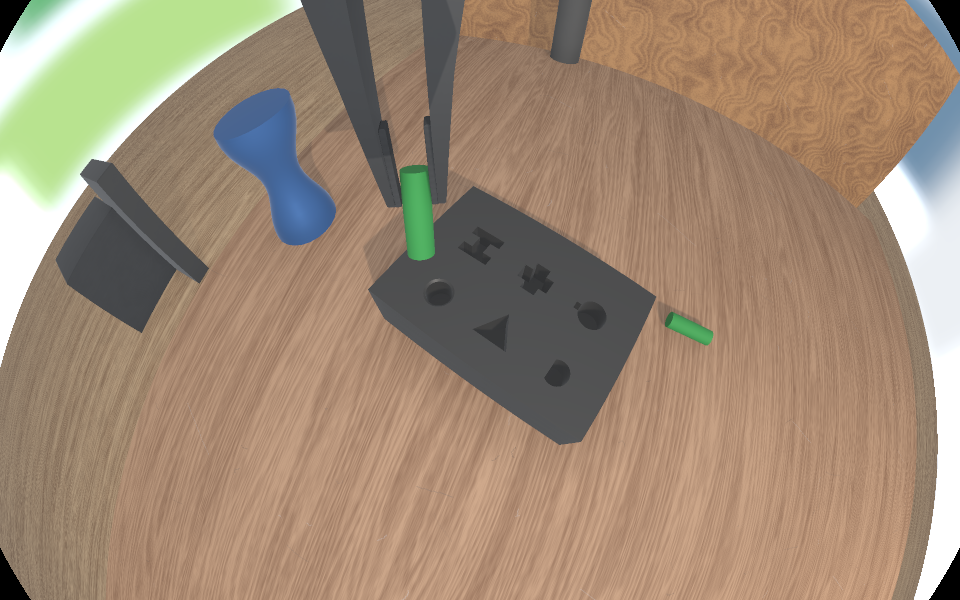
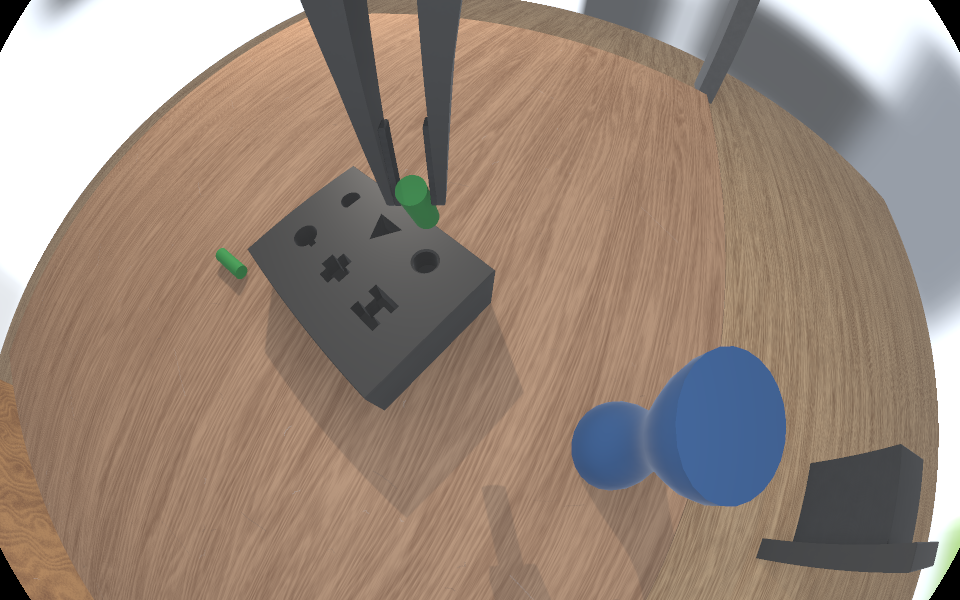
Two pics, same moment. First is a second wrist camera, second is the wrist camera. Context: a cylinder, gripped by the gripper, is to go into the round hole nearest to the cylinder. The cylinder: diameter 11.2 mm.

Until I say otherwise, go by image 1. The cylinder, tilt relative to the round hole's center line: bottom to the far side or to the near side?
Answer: near side
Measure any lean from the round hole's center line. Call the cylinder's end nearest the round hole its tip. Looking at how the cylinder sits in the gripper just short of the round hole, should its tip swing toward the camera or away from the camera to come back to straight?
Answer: Its tip should swing 25° away from the camera.
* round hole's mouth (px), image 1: (438, 292)
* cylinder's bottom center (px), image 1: (421, 253)
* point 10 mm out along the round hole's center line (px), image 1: (437, 282)
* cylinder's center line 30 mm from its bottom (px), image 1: (415, 183)
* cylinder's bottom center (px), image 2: (426, 216)
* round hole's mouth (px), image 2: (425, 261)
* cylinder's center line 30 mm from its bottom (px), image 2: (413, 195)
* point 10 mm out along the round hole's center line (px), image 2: (423, 250)
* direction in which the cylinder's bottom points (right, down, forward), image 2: [0.00, 0.02, 1.00]
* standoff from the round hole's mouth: 36.0 mm
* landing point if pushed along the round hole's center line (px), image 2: (433, 260)
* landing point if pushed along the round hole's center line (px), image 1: (429, 293)
